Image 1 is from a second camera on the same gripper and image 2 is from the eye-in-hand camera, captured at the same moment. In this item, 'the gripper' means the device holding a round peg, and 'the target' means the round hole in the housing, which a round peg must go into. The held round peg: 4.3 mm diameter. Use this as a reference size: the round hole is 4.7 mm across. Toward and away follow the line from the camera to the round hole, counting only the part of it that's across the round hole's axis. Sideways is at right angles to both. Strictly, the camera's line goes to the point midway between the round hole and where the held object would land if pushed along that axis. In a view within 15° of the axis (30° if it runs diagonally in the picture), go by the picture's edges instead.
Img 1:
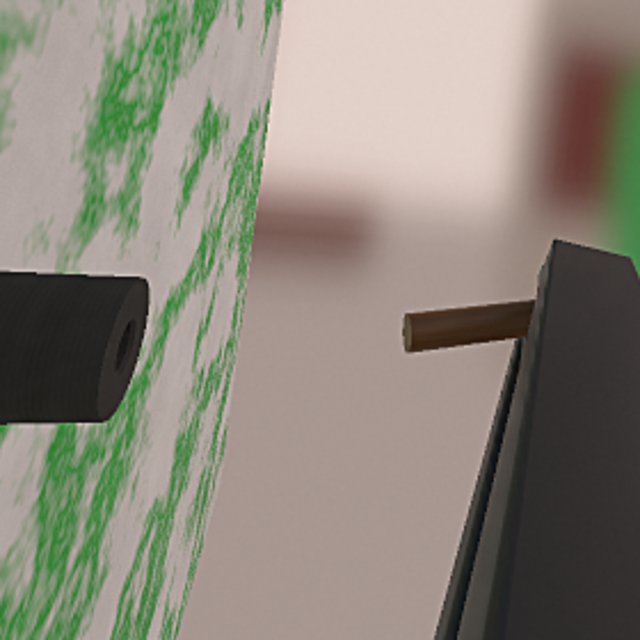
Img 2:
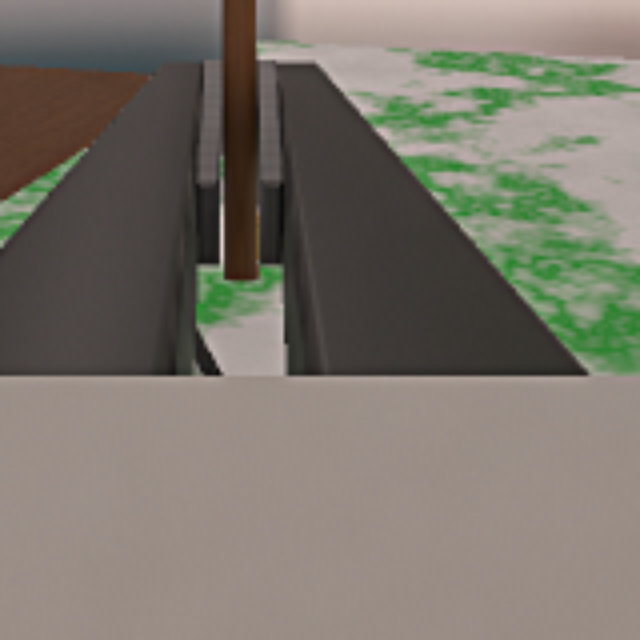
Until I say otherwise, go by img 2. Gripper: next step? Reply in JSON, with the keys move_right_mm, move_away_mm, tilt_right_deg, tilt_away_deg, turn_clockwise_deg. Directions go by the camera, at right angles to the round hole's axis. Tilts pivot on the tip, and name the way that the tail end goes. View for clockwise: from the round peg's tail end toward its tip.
{"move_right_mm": 3.7, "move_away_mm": 0.7, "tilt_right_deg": 1, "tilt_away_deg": -10, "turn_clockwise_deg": 0}
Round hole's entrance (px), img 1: [125, 346]
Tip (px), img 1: [406, 333]
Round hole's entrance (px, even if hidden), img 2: [271, 481]
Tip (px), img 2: [241, 278]
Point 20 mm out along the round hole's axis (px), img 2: [271, 333]
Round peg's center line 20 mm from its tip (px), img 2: [240, 114]
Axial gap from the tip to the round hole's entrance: 27.5 mm
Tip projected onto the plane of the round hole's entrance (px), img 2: [241, 483]
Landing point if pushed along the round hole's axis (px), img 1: [122, 327]
